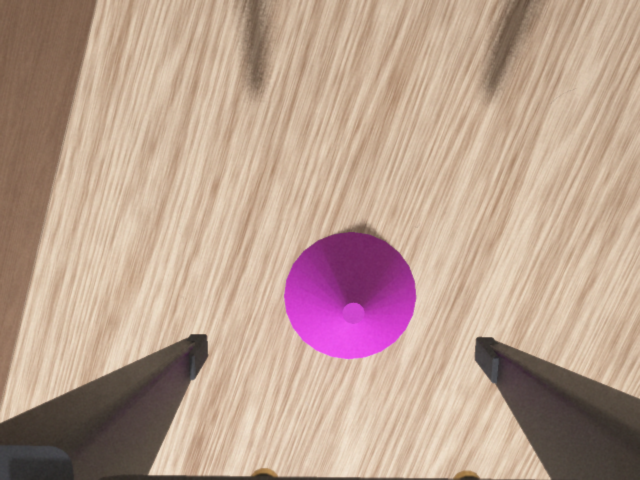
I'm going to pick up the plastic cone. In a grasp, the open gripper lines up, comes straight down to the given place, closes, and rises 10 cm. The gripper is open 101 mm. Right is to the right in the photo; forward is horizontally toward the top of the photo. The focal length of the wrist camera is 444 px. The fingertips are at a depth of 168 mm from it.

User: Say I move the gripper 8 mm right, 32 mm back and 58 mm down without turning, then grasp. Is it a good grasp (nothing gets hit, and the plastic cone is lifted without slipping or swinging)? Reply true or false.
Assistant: false

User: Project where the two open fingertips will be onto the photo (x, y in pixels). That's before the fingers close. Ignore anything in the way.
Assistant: (254, 356) and (448, 358)

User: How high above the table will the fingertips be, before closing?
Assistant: 15 mm
